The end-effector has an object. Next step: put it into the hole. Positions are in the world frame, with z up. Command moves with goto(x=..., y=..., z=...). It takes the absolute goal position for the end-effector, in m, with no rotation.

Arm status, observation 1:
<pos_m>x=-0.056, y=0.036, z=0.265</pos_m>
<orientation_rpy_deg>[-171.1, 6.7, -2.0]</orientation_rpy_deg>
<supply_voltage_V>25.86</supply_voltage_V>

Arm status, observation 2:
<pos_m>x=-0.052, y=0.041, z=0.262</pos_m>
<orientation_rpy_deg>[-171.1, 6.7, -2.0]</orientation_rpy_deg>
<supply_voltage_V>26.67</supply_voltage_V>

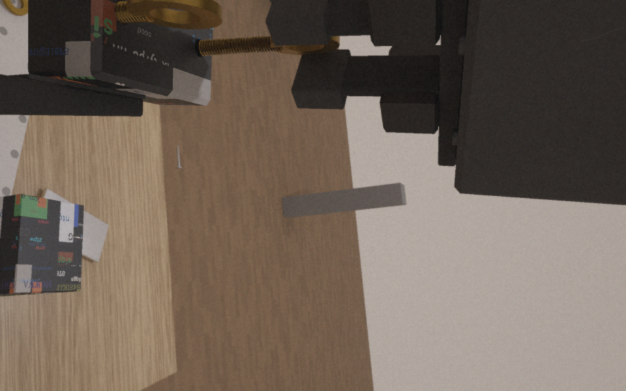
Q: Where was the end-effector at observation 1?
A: x=-0.056, y=0.036, z=0.265
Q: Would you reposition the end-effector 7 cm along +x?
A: goto(x=0.018, y=0.041, z=0.262)
